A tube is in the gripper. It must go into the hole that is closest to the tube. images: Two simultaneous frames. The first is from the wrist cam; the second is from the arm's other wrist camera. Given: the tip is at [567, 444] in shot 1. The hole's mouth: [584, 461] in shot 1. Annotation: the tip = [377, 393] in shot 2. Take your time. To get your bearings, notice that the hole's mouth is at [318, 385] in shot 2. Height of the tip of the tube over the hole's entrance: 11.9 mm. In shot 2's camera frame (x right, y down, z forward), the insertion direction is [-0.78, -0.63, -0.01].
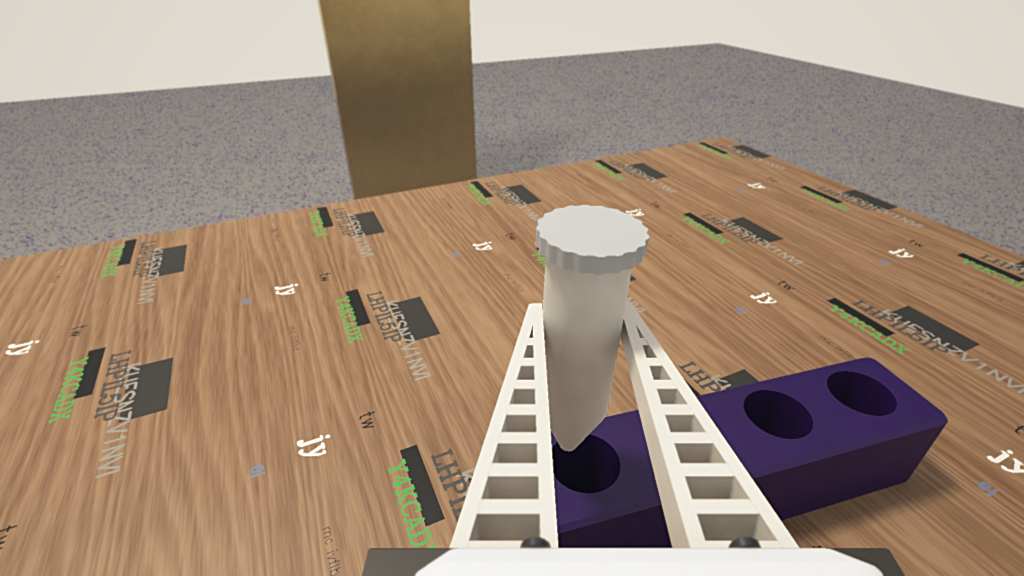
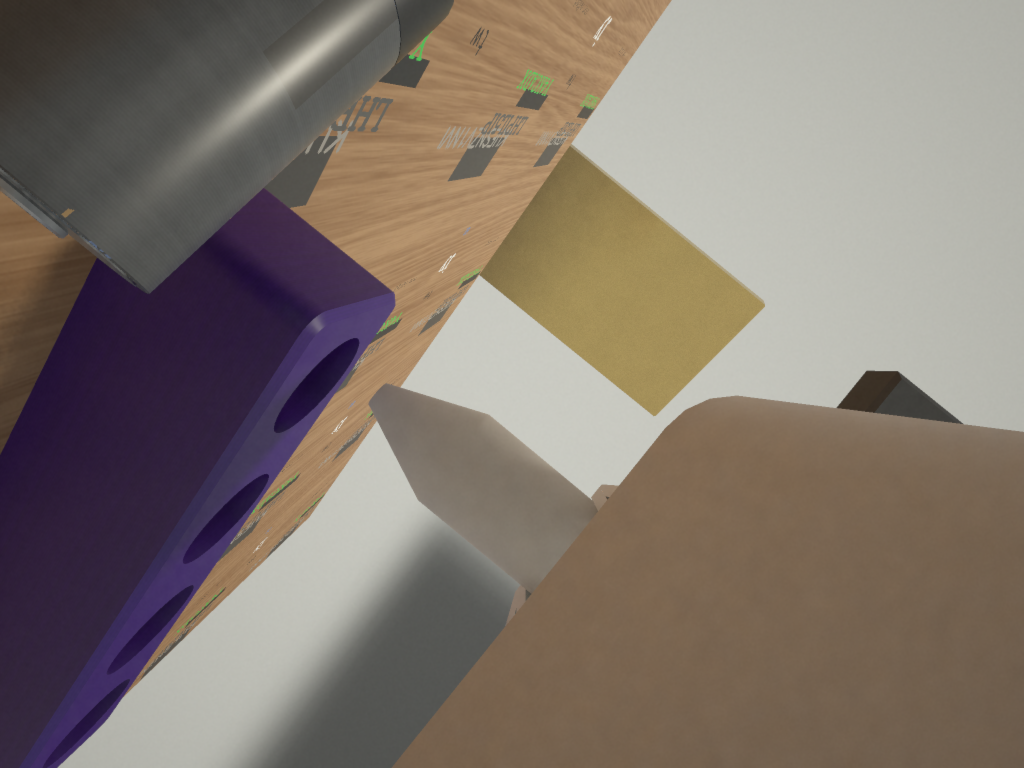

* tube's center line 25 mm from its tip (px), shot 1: [573, 397]
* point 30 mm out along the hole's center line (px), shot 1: [590, 407]
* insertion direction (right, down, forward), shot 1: [-0.01, 0.83, 0.56]
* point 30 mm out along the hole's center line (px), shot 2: [420, 467]
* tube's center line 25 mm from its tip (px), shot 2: [462, 464]
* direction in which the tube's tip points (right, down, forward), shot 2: [-0.77, -0.64, -0.01]
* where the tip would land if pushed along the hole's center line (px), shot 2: [336, 360]
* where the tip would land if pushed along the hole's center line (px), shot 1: [566, 464]

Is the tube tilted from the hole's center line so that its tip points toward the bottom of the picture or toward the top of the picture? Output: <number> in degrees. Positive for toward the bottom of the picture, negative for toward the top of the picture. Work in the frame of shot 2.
-1

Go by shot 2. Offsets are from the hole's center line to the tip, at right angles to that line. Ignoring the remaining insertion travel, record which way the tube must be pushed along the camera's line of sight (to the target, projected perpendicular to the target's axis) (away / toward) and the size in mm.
Away, 3 mm

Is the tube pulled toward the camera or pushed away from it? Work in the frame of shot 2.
pulled
